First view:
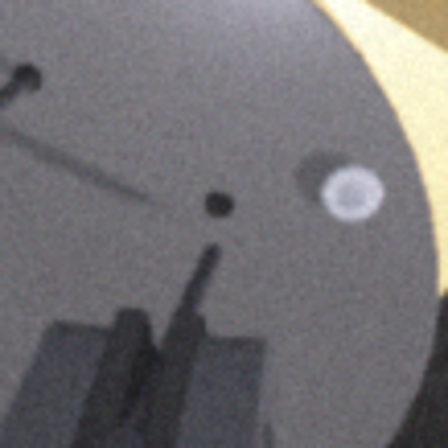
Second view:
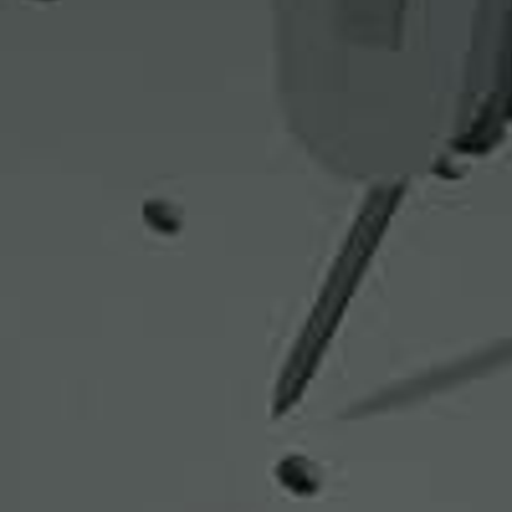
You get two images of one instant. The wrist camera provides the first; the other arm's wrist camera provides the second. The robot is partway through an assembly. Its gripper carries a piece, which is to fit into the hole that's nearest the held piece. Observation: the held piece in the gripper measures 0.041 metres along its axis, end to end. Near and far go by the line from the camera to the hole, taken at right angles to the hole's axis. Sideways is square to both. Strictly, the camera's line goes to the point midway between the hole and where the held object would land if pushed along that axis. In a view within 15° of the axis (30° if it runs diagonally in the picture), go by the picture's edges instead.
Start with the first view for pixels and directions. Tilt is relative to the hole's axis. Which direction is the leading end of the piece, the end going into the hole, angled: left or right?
right
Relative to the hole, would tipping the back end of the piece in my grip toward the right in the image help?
Yes
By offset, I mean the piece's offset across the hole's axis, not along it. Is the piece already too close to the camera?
No
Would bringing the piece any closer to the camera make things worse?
No
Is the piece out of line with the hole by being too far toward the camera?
No
